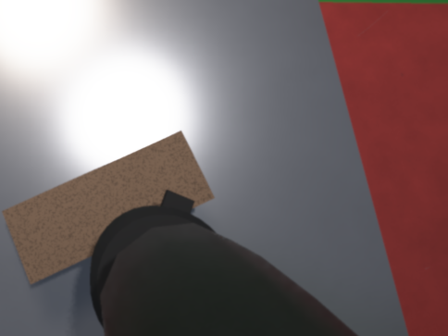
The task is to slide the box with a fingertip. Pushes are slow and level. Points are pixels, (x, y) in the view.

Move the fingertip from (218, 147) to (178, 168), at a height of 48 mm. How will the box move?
It slides along with almost no turn.
